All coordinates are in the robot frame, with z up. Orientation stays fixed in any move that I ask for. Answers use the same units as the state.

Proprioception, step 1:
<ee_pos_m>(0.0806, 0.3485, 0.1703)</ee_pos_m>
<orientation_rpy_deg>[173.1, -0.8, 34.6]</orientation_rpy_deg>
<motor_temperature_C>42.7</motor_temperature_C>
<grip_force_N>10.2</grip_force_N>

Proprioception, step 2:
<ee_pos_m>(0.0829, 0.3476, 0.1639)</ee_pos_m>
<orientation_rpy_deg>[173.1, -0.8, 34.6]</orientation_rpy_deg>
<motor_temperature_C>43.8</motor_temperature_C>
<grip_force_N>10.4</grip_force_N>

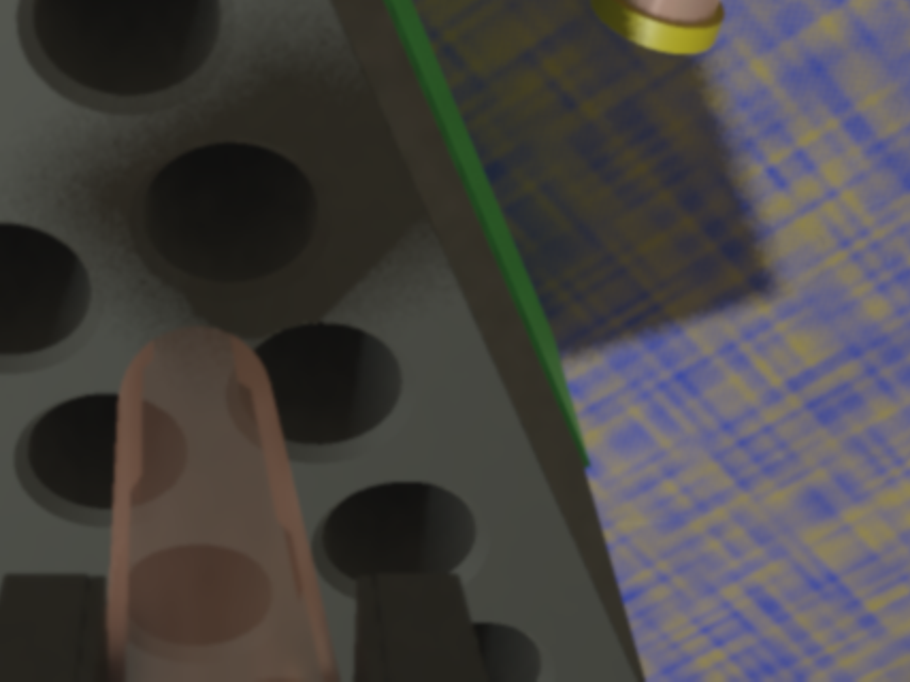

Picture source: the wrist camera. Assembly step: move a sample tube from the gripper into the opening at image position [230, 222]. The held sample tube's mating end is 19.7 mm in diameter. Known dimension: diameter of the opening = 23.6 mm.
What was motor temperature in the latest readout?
43.8 C
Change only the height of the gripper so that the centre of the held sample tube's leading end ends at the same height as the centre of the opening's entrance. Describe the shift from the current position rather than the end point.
(0.0000, 0.0000, -0.0145)
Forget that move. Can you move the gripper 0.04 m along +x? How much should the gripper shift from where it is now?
(0.0400, 0.0000, 0.0000)
